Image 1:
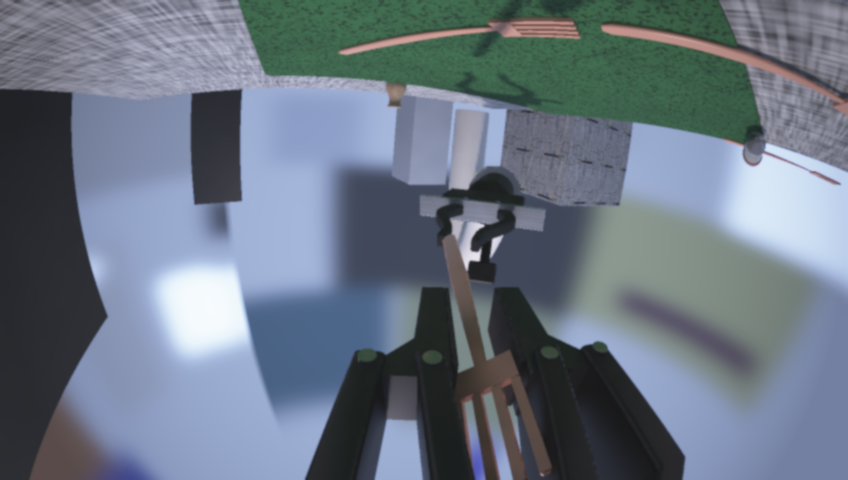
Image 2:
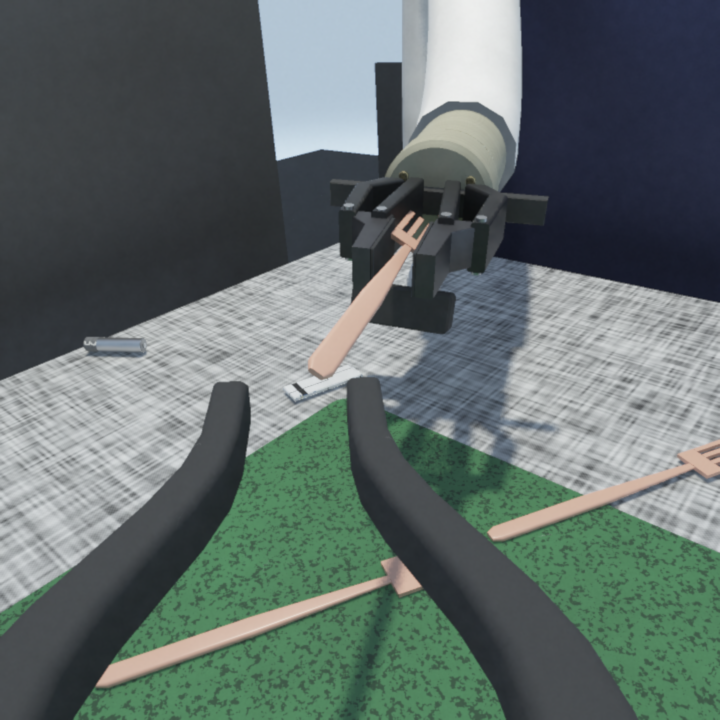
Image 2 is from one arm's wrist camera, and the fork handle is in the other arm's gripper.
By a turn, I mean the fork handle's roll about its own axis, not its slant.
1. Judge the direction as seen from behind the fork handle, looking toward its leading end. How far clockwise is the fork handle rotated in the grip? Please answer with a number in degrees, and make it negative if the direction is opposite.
-30
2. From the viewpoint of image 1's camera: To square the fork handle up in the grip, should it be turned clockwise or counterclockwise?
Clockwise
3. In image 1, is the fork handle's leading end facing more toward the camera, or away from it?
Away
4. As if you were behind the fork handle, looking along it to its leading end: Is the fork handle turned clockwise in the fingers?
No
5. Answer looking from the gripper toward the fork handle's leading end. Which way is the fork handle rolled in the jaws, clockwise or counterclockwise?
Counterclockwise
